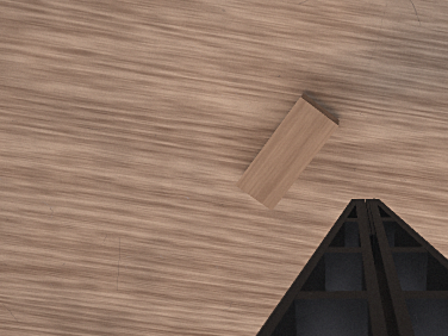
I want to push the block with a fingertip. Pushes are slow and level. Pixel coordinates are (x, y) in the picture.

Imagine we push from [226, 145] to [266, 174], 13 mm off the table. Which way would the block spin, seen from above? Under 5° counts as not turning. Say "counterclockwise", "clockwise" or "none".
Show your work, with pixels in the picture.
In the picture, it goes mostly right.
The center of mass is at [287, 151].
The push's line passes below the center of mass.
Pushing right, below the center of mass, turns it counterclockwise.
Answer: counterclockwise
